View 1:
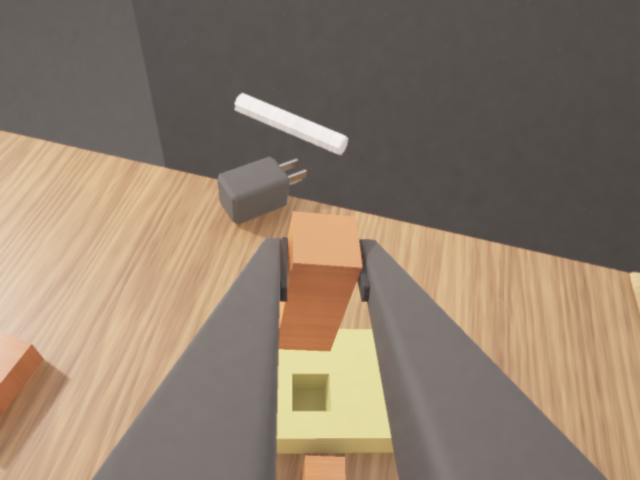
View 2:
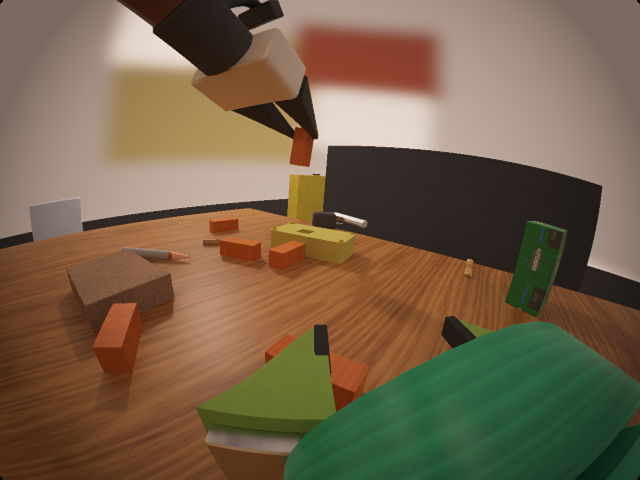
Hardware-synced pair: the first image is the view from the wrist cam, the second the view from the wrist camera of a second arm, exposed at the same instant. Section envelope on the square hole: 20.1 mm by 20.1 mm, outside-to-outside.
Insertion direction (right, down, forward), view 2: [-0.08, 0.96, 0.27]
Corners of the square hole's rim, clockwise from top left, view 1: (291, 373), (329, 373), (331, 411), (291, 411)
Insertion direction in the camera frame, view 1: [-0.10, 0.61, 0.78]
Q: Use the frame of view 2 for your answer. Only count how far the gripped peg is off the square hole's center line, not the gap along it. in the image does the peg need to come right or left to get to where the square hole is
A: right
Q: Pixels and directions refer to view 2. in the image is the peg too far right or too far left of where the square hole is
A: too far left
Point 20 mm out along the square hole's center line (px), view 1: (314, 376)
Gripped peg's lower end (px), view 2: (299, 165)
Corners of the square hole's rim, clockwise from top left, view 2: (295, 231), (302, 229), (315, 231), (308, 234)
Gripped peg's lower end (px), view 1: (302, 326)
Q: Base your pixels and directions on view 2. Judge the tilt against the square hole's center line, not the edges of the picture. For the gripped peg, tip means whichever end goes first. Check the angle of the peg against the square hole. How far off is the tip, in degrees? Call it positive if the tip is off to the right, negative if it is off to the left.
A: -5°
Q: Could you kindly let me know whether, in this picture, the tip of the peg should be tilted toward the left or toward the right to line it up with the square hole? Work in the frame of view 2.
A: The tip should be tilted toward the right.
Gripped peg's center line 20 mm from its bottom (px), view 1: (310, 295)
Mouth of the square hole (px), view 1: (311, 391)
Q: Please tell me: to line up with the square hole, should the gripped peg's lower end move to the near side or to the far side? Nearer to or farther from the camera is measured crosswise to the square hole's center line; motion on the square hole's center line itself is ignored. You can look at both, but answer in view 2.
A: Far side
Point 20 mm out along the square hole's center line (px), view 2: (306, 217)
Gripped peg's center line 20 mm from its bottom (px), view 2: (301, 150)
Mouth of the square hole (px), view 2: (305, 231)
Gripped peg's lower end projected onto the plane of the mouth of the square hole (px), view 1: (290, 409)
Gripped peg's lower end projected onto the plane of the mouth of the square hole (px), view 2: (295, 231)
